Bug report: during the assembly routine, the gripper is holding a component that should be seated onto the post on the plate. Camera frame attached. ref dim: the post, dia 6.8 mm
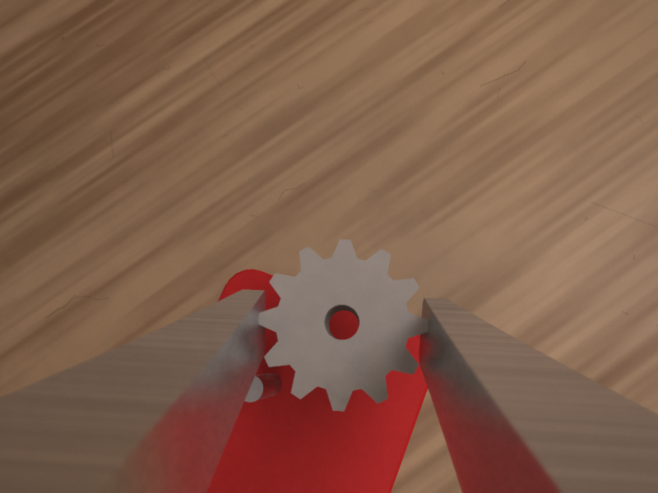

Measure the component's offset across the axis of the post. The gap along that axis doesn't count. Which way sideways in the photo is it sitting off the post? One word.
right
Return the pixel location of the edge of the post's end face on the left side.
(237, 388)
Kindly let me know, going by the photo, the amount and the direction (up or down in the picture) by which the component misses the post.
Up, 16.0 mm
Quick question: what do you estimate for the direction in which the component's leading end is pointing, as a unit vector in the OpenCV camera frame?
[0.07, 0.19, 0.98]
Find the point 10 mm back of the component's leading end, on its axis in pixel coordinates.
(342, 323)
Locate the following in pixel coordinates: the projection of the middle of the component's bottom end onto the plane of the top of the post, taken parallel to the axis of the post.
(344, 325)
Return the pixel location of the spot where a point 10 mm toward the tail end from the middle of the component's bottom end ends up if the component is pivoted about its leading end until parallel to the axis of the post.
(340, 322)
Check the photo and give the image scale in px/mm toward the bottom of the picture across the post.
4.0
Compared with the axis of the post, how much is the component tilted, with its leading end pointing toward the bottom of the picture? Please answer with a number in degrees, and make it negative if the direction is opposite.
-2
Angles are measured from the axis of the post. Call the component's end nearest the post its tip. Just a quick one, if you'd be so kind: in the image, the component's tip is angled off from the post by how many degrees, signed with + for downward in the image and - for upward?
-2°
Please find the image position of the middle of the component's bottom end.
(343, 325)
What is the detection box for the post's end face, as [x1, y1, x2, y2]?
[237, 375, 263, 402]
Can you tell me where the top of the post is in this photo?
(250, 388)
